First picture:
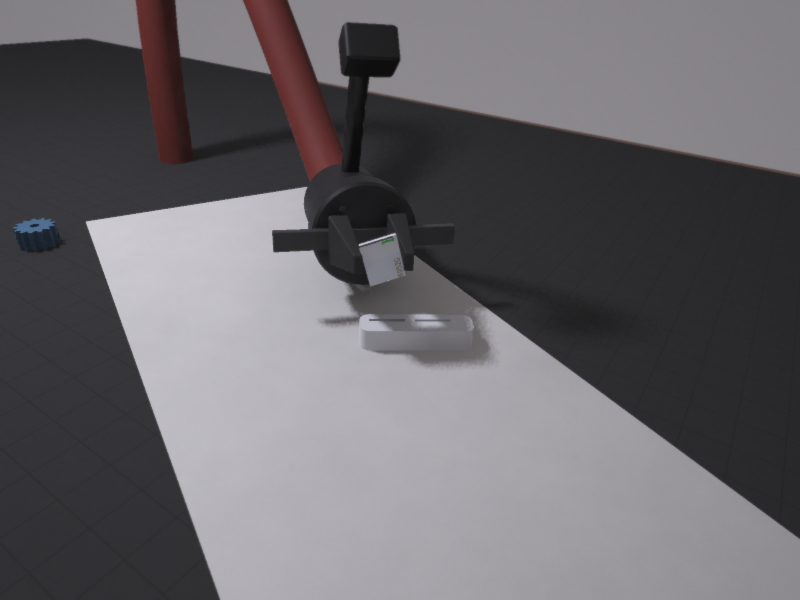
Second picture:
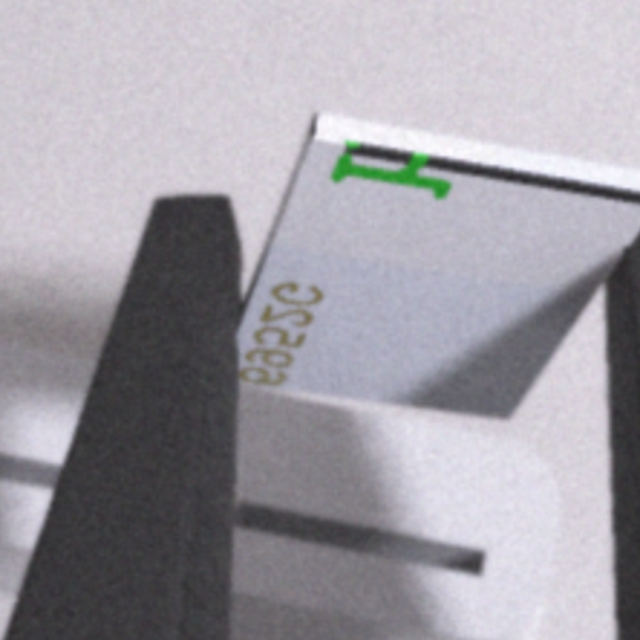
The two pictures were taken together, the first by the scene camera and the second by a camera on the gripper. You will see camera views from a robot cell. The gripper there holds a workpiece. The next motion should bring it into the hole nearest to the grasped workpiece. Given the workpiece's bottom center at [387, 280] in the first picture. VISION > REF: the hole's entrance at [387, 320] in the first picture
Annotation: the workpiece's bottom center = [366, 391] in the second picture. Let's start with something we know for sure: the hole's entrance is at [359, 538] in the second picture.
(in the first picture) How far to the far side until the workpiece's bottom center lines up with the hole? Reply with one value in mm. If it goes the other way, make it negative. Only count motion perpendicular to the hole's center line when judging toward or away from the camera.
0

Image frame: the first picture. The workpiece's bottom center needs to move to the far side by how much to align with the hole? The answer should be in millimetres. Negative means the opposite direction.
0

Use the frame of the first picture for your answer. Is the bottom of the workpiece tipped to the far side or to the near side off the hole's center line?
far side

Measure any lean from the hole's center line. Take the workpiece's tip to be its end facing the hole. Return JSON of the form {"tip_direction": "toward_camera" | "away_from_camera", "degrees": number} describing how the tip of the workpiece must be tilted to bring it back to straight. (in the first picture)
{"tip_direction": "toward_camera", "degrees": 8}
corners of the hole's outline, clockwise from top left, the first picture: [369, 318], [404, 319], [405, 321], [369, 321]
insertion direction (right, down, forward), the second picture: [-0.02, 0.59, 0.80]
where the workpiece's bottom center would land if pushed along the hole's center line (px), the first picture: [385, 320]
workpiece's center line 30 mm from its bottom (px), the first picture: [377, 242]

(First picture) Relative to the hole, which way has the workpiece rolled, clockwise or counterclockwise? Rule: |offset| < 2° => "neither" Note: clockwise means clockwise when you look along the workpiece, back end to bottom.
counterclockwise

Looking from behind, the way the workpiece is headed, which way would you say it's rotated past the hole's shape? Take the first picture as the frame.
Counterclockwise.
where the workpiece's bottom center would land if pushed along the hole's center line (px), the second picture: [368, 536]
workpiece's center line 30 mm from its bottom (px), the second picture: [482, 172]
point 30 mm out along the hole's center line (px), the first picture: [388, 281]

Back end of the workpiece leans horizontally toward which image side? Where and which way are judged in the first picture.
Left
